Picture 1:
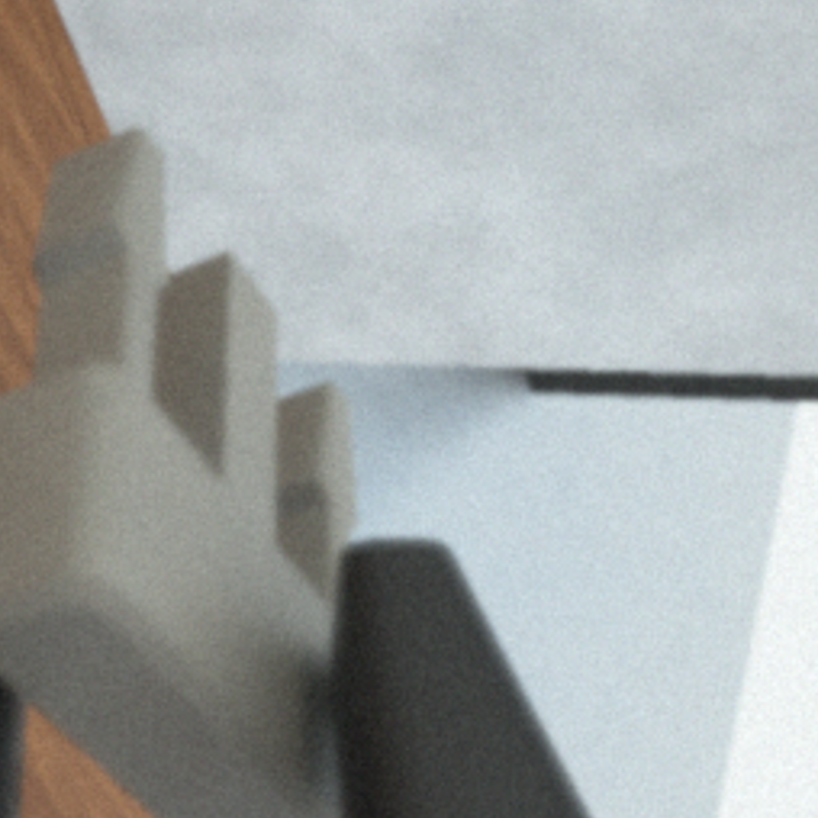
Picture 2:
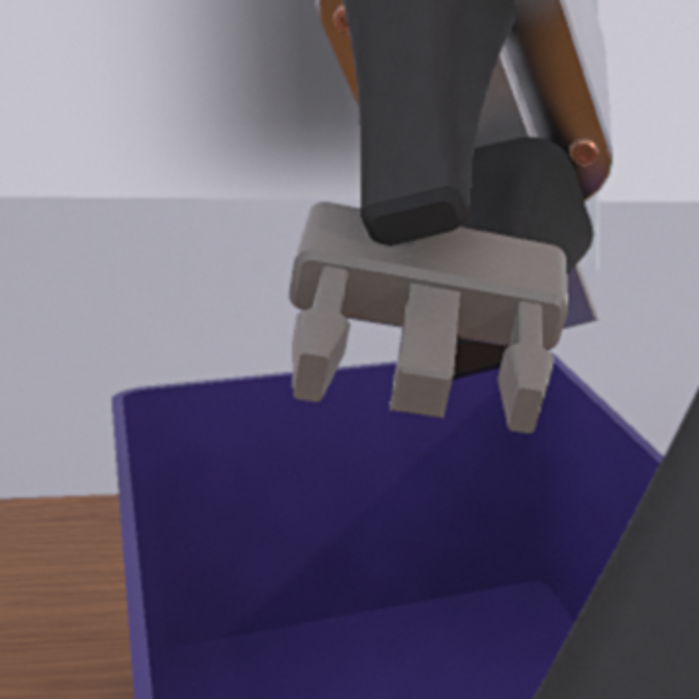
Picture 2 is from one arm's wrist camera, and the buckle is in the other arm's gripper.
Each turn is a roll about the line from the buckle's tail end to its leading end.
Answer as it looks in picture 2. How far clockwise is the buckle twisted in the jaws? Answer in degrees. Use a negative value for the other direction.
30
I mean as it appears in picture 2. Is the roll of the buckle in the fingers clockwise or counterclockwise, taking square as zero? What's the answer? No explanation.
Clockwise
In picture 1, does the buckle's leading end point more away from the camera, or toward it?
Away
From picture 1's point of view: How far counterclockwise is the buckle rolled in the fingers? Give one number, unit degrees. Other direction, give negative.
30
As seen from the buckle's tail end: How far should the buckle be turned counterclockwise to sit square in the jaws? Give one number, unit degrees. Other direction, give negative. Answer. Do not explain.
-30
